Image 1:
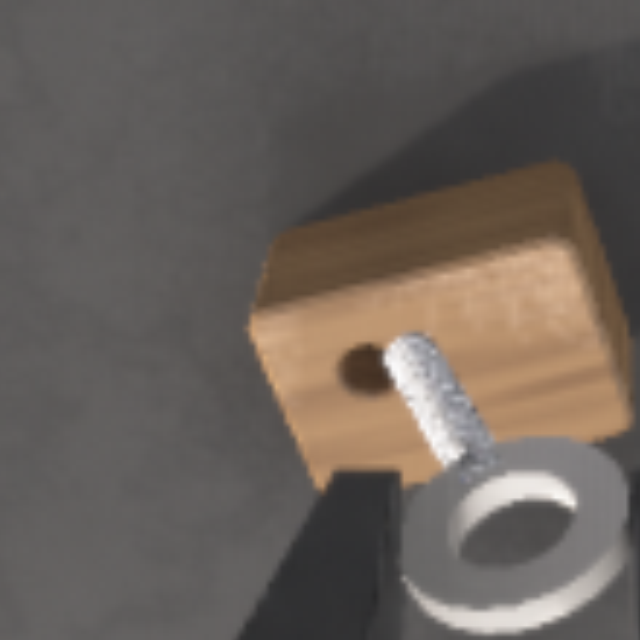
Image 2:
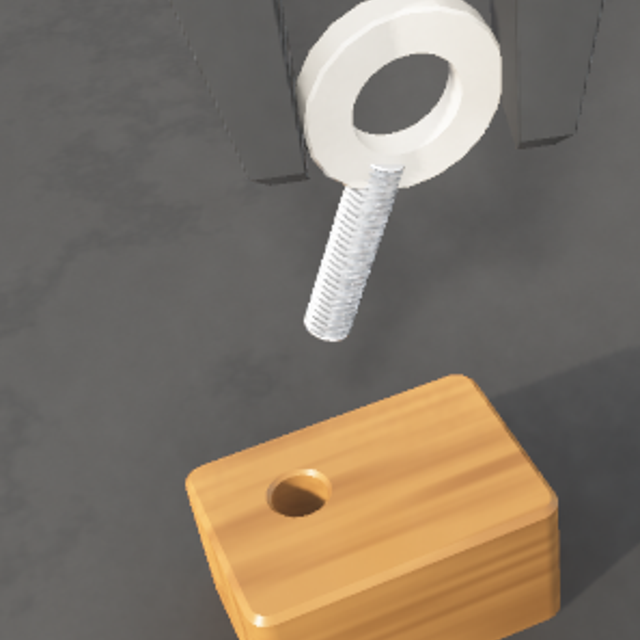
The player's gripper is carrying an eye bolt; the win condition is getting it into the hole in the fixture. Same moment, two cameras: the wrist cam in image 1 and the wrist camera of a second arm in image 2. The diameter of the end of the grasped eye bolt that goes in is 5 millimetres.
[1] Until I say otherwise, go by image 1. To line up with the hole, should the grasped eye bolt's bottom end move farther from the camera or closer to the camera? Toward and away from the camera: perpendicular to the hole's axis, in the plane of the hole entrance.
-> Farther
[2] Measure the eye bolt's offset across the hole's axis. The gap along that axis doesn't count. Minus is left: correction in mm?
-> -4 mm
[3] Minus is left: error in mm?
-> 4 mm
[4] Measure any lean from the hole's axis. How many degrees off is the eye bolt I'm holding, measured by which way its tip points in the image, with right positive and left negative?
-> -21.6°
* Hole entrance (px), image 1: x=370, y=371
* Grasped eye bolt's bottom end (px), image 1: x=411, y=353
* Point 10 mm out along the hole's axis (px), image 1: x=360, y=426
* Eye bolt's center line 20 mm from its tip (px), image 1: x=483, y=477
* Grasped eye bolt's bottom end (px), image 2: x=326, y=326
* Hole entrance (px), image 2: x=298, y=492
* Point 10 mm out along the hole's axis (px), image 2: x=283, y=424
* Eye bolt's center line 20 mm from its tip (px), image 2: x=377, y=167
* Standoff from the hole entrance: 13 mm
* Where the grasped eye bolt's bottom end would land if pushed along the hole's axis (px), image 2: x=342, y=417
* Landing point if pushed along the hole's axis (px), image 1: x=421, y=283
